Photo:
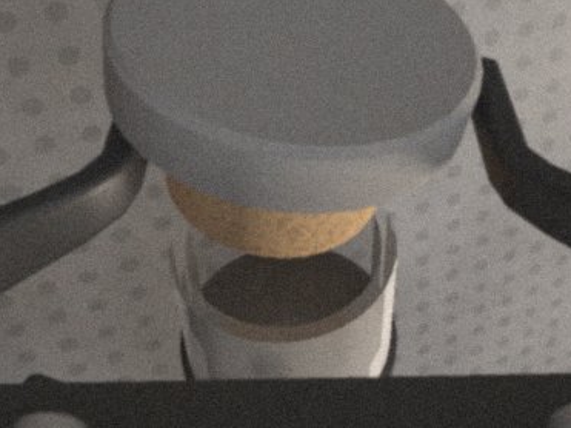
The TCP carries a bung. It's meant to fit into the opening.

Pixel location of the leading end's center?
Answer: (274, 169)
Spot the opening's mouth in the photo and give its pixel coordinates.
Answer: (283, 239)
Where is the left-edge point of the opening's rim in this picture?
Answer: (185, 247)
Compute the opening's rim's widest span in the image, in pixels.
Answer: 197 px
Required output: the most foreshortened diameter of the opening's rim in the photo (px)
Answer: 156 px
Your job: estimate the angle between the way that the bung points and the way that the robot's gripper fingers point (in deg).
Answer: 91°
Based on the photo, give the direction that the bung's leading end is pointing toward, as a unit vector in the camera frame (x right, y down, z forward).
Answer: [-0.15, 0.80, 0.58]
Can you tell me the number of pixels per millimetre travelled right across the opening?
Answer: 5.7
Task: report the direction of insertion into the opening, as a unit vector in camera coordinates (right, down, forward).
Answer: [0.01, 0.81, 0.58]
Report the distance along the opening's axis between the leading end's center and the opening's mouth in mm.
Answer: 24.9 mm
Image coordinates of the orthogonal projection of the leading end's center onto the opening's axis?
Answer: (277, 133)
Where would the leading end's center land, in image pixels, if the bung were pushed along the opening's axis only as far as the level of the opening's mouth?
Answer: (281, 277)
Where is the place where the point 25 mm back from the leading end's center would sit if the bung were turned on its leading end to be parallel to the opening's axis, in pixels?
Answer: (265, 25)
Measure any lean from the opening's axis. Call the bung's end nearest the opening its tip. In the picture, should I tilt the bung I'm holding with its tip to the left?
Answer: No
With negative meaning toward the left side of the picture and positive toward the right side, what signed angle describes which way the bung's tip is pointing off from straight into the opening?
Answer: -9°
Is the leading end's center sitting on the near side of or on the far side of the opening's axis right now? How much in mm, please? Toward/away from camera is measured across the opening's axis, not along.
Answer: near side, 7.9 mm
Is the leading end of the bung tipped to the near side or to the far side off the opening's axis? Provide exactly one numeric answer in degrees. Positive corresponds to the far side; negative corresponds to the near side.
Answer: 1
